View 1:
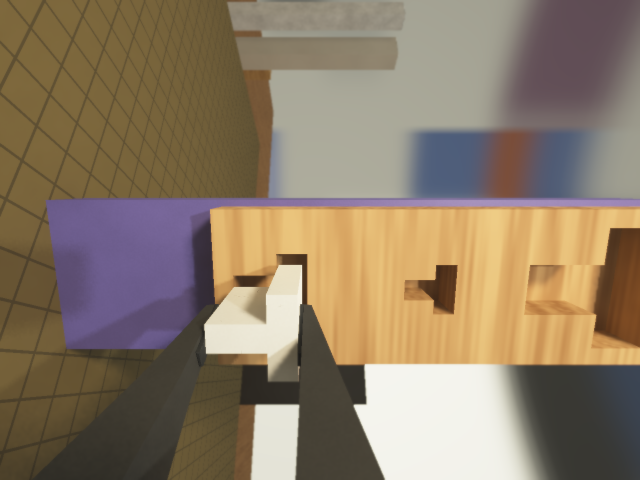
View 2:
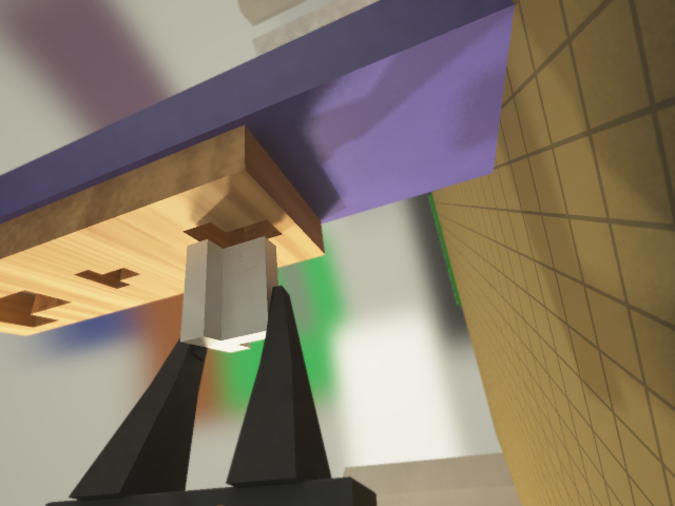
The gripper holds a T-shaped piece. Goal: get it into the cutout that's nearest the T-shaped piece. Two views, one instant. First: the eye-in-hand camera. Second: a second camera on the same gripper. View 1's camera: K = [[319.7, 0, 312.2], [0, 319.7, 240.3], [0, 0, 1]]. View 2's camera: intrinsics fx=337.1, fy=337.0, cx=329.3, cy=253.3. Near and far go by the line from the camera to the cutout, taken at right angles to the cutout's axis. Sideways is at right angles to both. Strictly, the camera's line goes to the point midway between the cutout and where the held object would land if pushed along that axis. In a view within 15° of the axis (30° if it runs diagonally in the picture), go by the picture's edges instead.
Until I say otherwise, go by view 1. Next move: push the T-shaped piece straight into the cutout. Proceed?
Yes. It's lined up and straight, so guide it straight in.
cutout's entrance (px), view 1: [270, 290]
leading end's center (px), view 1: [268, 297]
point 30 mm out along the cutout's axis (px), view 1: [259, 318]
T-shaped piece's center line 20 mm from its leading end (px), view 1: [260, 317]
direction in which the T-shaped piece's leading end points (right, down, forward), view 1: [0.00, -0.17, 0.99]
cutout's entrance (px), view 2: [241, 237]
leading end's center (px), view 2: [239, 250]
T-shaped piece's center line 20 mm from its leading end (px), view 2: [240, 297]
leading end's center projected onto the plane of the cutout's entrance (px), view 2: [239, 236]
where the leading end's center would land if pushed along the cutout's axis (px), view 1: [270, 292]
